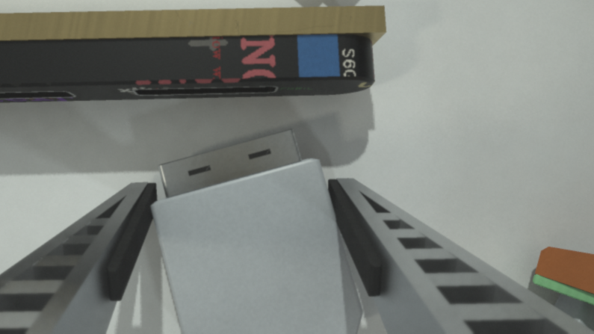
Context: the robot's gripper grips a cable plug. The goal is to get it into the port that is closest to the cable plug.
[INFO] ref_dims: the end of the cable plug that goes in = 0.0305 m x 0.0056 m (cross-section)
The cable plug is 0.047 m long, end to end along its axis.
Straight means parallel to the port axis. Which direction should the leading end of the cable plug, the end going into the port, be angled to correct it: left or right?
right
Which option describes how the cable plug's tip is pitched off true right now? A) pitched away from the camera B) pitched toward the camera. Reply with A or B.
B
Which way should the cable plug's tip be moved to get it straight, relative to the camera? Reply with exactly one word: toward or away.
away
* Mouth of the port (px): [205, 90]
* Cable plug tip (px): [225, 146]
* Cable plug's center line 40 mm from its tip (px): [274, 326]
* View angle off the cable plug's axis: 88°
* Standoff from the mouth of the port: 13 mm
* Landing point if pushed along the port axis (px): [224, 91]
